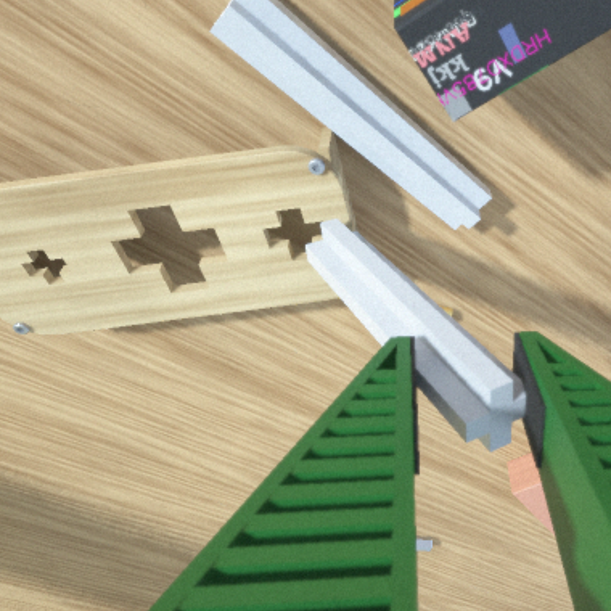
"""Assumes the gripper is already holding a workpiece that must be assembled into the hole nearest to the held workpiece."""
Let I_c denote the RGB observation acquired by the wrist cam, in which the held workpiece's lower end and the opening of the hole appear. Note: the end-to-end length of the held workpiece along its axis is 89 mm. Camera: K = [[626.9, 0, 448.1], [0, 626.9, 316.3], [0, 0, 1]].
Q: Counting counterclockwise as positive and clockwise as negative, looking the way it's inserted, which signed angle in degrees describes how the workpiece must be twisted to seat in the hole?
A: 7°

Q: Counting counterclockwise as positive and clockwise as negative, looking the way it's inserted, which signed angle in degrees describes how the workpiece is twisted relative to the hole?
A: -7°

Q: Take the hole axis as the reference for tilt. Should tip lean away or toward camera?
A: toward

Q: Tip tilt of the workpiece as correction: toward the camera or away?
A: As correction, the tip should be tilted 16° toward the camera.

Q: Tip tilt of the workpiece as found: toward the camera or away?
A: As found, the tip is tilted 16° away from the camera.

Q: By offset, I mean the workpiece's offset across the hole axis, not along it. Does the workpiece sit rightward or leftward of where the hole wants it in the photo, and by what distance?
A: Rightward, 11 mm

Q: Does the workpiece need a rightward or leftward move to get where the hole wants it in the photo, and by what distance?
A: Leftward, 11 mm

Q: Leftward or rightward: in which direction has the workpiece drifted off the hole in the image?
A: Rightward

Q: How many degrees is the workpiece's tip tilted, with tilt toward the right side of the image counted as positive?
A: -23°
